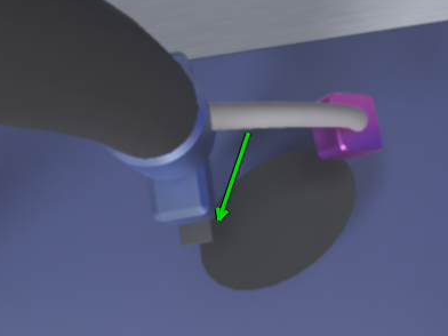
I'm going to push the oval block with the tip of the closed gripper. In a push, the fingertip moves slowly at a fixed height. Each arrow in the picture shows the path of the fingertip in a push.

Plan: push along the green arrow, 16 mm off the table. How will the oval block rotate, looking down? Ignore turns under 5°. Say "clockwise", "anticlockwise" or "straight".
anticlockwise

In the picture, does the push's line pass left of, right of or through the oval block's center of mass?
Left of it

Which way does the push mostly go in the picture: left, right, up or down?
down
